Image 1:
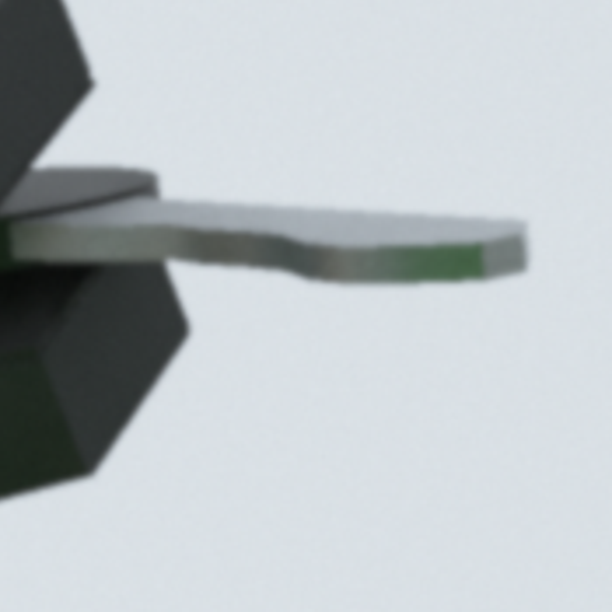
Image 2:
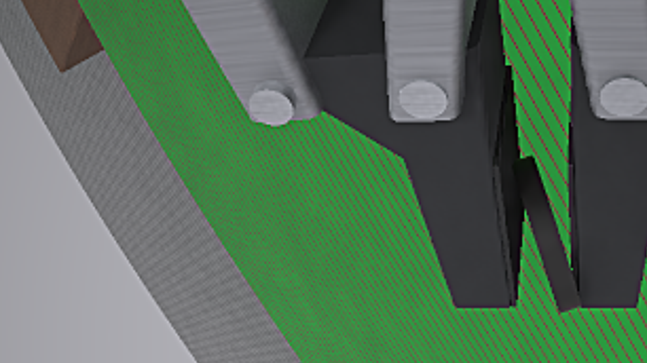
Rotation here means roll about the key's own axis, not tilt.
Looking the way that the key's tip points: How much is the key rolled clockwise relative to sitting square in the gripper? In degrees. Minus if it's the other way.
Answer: -18
